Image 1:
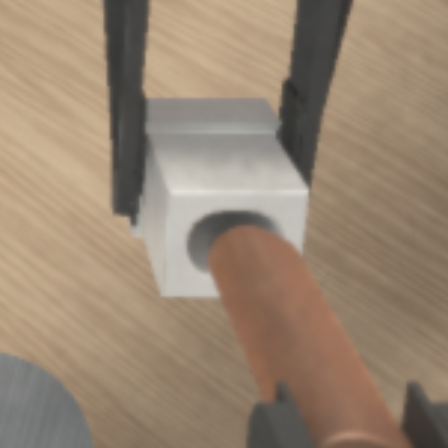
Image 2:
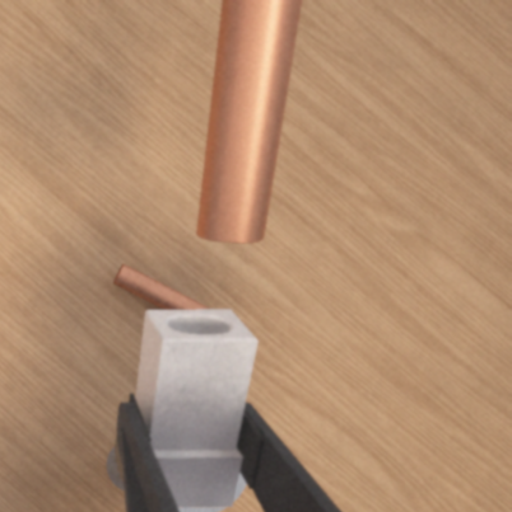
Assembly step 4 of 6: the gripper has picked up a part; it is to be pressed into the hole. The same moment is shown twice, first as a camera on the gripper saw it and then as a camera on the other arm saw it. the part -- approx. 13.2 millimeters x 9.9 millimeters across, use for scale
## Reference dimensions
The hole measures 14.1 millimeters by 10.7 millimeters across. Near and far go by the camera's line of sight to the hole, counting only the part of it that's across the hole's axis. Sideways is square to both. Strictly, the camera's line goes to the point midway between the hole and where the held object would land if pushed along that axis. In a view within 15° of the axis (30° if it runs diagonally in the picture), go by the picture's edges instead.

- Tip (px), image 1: (254, 263)
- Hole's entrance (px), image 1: (234, 245)
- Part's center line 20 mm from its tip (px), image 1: (286, 326)
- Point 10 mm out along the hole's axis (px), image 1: (245, 270)
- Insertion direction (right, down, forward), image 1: [0.04, -0.42, 0.91]
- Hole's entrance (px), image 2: (199, 323)
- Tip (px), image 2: (229, 236)
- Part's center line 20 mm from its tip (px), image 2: (243, 132)
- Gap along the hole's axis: 21.9 mm
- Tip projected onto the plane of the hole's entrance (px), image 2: (212, 334)
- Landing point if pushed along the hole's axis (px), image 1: (229, 208)

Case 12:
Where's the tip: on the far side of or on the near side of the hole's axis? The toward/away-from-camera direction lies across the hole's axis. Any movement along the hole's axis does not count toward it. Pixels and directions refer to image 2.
Near side

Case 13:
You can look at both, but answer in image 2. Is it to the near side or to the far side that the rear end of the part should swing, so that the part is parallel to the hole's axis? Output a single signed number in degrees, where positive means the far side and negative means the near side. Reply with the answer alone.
-1

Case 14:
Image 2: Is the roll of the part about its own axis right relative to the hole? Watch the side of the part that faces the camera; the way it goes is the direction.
No

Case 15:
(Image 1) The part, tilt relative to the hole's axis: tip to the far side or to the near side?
Near side
